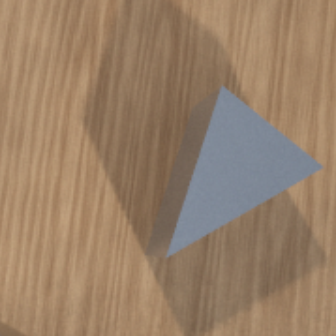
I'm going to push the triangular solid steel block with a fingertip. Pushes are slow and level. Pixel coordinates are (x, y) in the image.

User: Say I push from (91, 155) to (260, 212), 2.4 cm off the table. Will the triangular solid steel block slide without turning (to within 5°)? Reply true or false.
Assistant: false
